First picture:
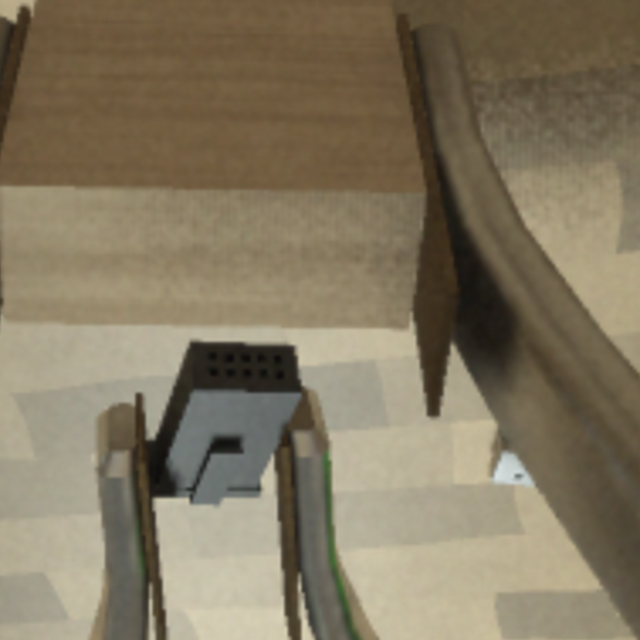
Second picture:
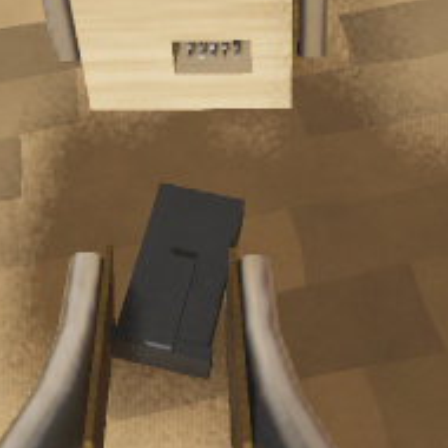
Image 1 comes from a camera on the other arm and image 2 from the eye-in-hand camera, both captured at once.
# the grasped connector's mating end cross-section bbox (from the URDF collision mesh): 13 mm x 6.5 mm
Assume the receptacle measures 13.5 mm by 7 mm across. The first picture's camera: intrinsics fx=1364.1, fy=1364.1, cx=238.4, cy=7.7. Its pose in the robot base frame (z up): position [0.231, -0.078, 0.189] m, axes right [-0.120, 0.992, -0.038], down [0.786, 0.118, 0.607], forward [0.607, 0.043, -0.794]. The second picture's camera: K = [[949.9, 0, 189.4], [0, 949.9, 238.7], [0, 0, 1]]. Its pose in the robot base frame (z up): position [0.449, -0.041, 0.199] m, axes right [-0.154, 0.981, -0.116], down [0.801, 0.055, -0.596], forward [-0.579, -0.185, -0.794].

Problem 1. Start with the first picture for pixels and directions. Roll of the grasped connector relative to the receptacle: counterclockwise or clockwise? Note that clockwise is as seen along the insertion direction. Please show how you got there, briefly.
Across its tip, its midline runs from (192, 363) to (299, 367)
Matched to the receptacle, that would run from (191, 358) to (300, 373)
So it's rolled about 6° clockwise
So: Clockwise
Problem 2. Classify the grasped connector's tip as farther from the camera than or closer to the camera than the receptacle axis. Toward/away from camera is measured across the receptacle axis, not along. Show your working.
The first picture: tip at (246, 365), receptacle at (255, 177)
The second picture: tip at (202, 201), receptacle at (212, 57)
Let g be the gap along the axis, d the offset away from the first picture's camera, and s the offset to the right in the first picture
s ≈ -0.1 mm
In the first picture it looks 22.0 mm out along the axis: 0.77 g - 0.63 d = 22.0
In the second picture it looks 21.5 mm out along the axis: 0.61 g + 0.78 d - 0.13 s = 21.5
Solving: g = 31.2 mm, d = 3.2 mm
So: Farther
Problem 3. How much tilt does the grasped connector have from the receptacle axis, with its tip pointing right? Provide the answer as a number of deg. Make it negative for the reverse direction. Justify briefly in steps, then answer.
Tip at (246, 365)
20 mm back along its center line: (211, 448)
If it were straight, that would be at (241, 478)
The difference has a component of 31.2 px left
At about 7.92 px/mm, that's 31.2 / 7.92 = 3.9 mm
Its back end leans asin(3.9 / 20) = 11° that way, so its tip points right
So: 11
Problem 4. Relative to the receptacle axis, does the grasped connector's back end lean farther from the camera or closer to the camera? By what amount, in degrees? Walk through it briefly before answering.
Tip at (246, 365)
20 mm back along its center line: (211, 448)
If it were straight, that would be at (241, 478)
The difference has a component of 24.9 px farther from the camera
At about 6.46 px/mm, that's 24.9 / 6.46 = 3.9 mm
Its back end leans asin(3.9 / 20) = 11° that way, so its tip points closer to the camera
So: Farther, 11°
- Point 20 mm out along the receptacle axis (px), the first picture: (249, 317)
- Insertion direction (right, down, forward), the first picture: [0.03, -0.85, -0.53]
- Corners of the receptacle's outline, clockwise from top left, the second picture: (171, 41), (251, 40), (252, 73), (174, 74)
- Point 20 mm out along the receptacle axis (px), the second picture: (205, 136)
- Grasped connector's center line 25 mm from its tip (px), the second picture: (161, 349)
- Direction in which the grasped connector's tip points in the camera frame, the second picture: [0.24, -0.85, 0.47]
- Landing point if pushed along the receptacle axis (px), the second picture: (213, 73)
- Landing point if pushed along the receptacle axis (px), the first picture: (254, 157)
